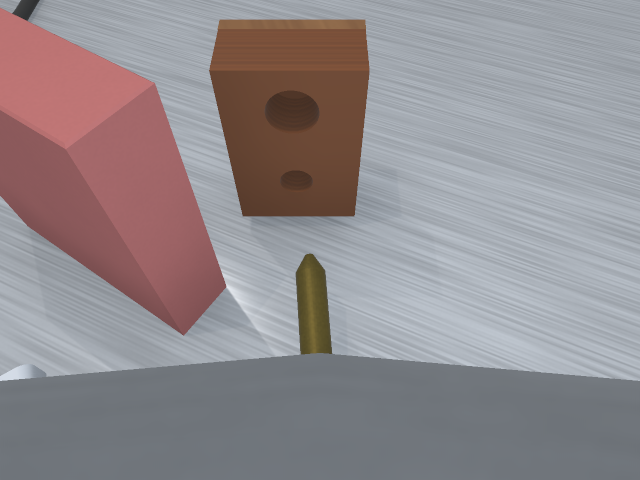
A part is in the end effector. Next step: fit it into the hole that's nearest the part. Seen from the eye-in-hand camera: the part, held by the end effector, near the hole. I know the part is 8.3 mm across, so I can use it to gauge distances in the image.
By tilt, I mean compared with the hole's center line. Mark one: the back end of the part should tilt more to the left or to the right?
left
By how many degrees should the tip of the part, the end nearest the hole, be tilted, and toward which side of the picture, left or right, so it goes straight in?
5° to the right
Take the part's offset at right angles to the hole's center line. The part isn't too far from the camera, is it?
No, it isn't.
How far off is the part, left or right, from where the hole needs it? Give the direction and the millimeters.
4.4 mm right
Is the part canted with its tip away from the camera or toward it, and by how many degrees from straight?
Tip toward the camera, 15°
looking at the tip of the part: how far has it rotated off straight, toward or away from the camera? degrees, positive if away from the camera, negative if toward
-15°
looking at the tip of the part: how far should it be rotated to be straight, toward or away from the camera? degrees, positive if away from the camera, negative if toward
+15°
